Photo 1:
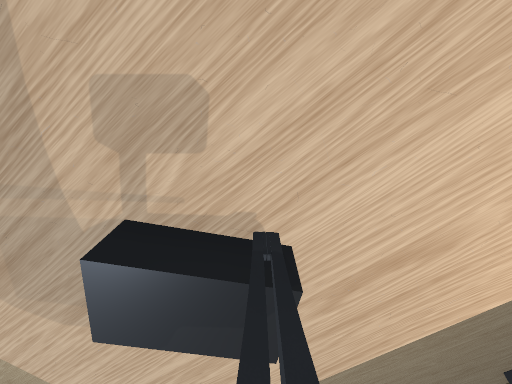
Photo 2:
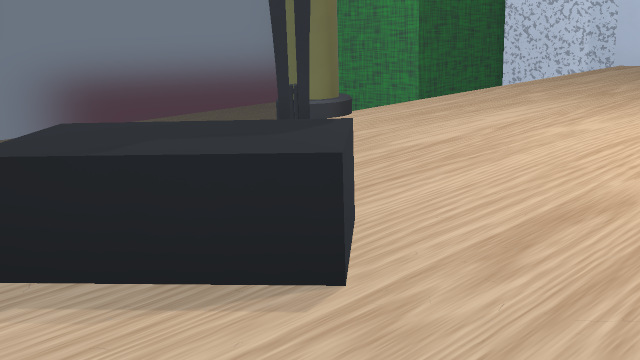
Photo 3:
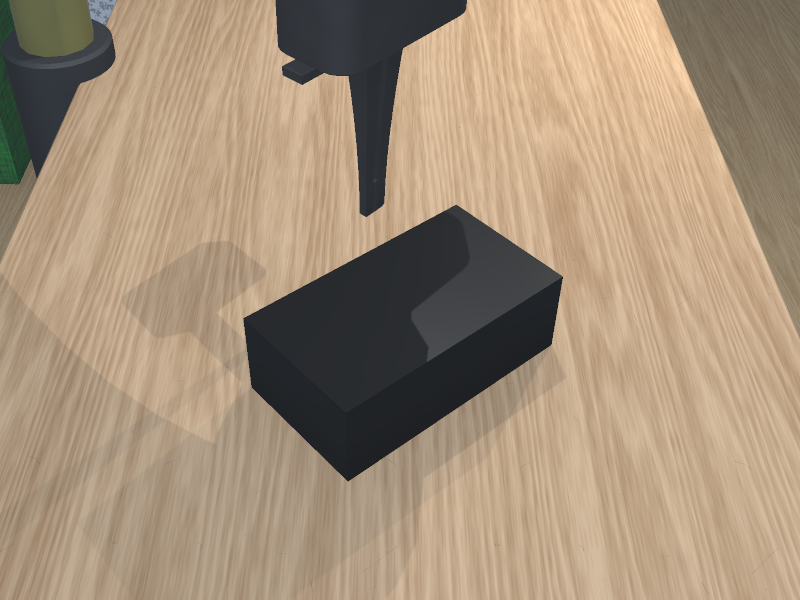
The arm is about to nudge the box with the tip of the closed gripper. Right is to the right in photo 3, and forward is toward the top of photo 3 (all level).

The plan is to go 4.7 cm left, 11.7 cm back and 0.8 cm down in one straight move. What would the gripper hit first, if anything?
The box
